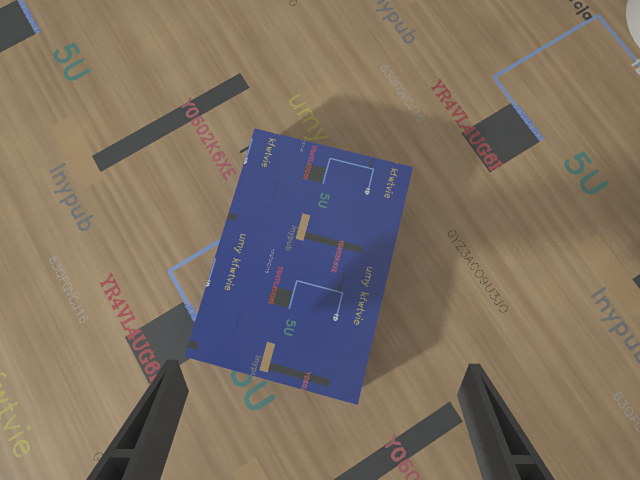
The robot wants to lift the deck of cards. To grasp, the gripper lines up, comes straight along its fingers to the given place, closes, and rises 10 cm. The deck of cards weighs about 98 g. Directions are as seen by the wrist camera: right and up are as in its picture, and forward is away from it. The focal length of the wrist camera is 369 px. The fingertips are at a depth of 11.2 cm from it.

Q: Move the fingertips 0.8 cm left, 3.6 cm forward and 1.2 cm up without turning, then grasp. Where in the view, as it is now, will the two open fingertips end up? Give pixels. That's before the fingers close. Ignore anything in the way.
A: [196, 314] and [406, 316]

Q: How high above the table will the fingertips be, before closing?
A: 1.2 cm

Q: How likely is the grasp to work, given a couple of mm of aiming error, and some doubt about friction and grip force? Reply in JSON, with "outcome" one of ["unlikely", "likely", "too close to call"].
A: {"outcome": "too close to call"}

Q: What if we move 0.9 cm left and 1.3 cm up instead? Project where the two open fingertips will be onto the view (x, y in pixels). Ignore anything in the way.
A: [152, 333] and [431, 337]

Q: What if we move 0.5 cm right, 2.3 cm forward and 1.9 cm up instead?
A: [220, 300] and [451, 302]

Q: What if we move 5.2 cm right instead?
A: [354, 375] and [634, 379]
